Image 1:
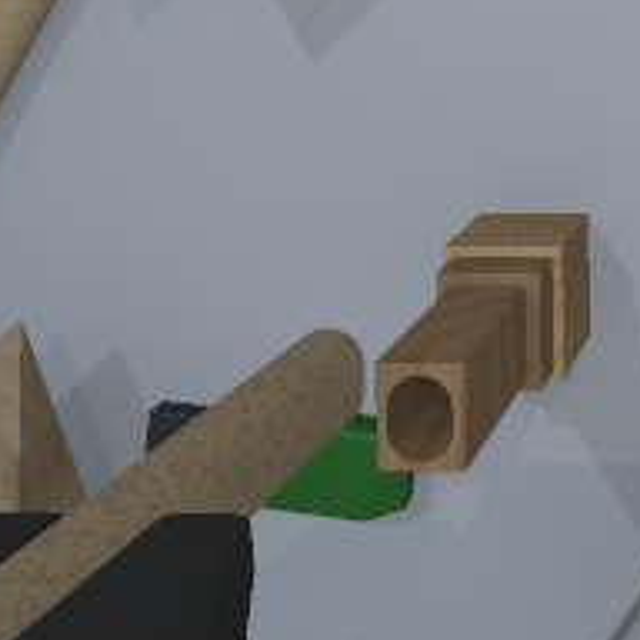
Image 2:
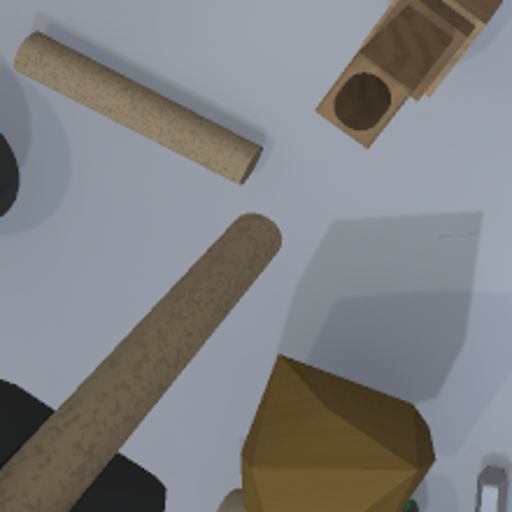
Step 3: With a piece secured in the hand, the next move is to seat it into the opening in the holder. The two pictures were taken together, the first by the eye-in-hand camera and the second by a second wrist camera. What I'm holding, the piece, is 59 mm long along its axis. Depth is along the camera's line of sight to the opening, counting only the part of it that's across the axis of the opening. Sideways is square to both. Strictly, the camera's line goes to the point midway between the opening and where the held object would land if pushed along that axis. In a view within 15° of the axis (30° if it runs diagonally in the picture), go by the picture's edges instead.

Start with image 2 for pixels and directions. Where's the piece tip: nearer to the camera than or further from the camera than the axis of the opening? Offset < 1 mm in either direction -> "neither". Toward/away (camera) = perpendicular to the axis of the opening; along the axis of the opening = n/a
further

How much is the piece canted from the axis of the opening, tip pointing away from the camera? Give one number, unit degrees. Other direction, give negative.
-3
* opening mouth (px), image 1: (419, 418)
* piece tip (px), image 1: (328, 377)
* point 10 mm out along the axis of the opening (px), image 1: (390, 455)
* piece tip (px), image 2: (252, 242)
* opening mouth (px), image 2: (362, 101)
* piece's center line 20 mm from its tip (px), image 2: (178, 327)
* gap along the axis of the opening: 25.1 mm
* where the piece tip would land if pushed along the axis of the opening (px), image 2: (316, 168)
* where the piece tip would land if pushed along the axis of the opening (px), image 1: (411, 296)

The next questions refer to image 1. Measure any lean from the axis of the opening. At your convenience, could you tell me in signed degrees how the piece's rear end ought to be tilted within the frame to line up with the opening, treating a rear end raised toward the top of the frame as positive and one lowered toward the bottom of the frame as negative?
-3°

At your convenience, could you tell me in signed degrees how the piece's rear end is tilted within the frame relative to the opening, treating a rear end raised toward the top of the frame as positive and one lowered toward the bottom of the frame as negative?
+3°

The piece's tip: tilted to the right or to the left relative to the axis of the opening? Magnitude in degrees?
0 degrees
